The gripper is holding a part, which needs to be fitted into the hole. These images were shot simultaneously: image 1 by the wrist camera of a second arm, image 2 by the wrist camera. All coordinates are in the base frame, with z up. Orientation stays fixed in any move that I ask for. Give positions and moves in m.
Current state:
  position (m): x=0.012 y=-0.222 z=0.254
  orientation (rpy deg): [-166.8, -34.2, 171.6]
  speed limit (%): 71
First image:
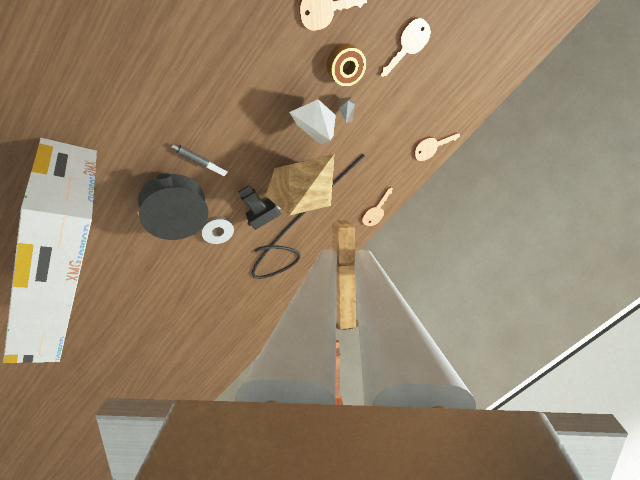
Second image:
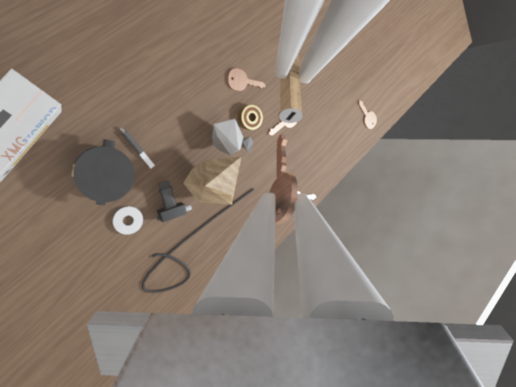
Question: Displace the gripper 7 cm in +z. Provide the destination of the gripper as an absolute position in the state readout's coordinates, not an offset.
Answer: x=0.012 y=-0.222 z=0.324
